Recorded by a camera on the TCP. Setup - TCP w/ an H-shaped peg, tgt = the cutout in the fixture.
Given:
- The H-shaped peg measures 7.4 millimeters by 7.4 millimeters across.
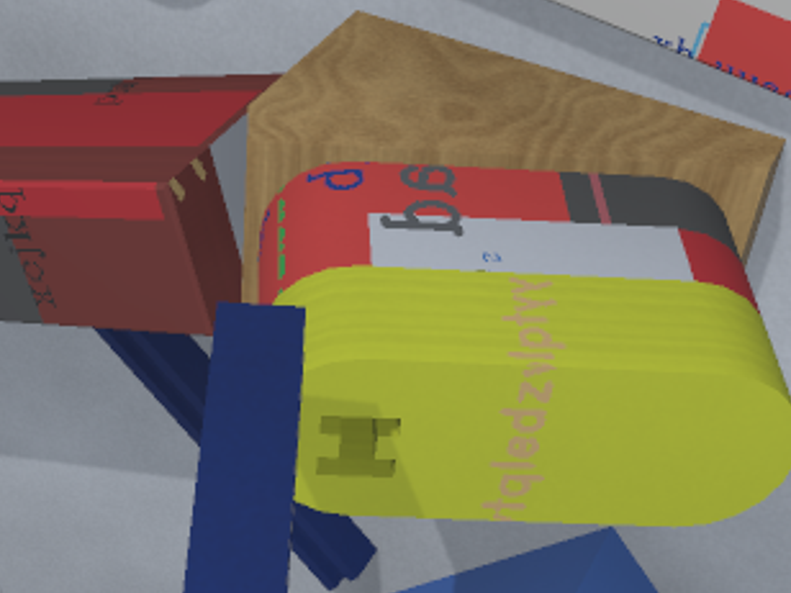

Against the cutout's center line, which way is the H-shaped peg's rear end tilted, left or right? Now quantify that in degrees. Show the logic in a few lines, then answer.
Tip at [261, 335]
20 mm back along its center line: [244, 522]
If it were straight, that would be at [258, 497]
The difference has a component of 16.6 px left
At about 13.04 px/mm, that's 16.6 / 13.04 = 1.3 mm
Its rear end leans asin(1.3 / 20) = 4° that way, so its tip points right
=> 4° left

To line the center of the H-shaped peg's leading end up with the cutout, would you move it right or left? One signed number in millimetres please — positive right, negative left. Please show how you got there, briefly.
Tip at [261, 335], cutout at [357, 447]
Gap along the axis ≈ 6.8 mm
Pushed straight in, it lands at [262, 287]
Its miss has a component of 91.8 px left
Scale that way ≈ 10.77 px/mm
Offset = 91.8 / 10.77 = 8.5 mm
=> 8.5

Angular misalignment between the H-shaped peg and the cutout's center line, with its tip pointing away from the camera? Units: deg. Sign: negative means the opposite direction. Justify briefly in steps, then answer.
Tip at [261, 335]
20 mm back along its center line: [244, 522]
If it were straight, that would be at [258, 497]
The difference has a component of 26.9 px away from the camera
At about 9.38 px/mm, that's 26.9 / 9.38 = 2.9 mm
Its rear end leans asin(2.9 / 20) = 8° that way, so its tip points towards the camera
=> -8

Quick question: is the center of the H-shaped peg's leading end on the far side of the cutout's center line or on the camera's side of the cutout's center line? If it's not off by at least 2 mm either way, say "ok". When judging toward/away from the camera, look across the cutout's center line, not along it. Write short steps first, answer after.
Tip at [261, 335], cutout at [357, 447]
Gap along the axis ≈ 6.8 mm
Pushed straight in, it lands at [262, 287]
Its miss has a component of 161.1 px towards the camera
Scale that way ≈ 8.43 px/mm
Offset = 161.1 / 8.43 = 19.1 mm
=> camera's side

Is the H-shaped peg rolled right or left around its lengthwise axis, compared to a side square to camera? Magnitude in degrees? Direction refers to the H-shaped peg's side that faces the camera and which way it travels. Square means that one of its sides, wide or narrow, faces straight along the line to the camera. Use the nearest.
3° left
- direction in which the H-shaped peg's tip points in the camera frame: [0.04, -0.81, 0.59]
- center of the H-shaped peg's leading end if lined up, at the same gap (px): [360, 495]
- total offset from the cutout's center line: 20.9 mm
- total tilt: 9°
